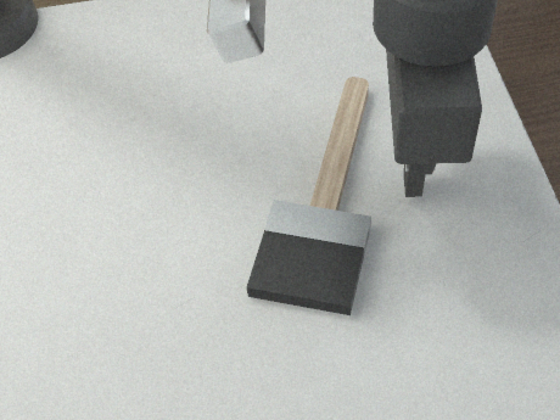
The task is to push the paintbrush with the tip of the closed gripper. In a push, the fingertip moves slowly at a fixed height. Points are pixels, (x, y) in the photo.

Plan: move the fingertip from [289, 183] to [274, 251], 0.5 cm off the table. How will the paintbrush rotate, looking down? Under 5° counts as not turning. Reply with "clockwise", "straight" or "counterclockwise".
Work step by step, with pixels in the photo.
In the photo, it goes mostly down.
The center of mass is at [322, 214].
The push's line passes left of the center of mass.
Pushing down, left of the center of mass, turns it counterclockwise.
Answer: counterclockwise
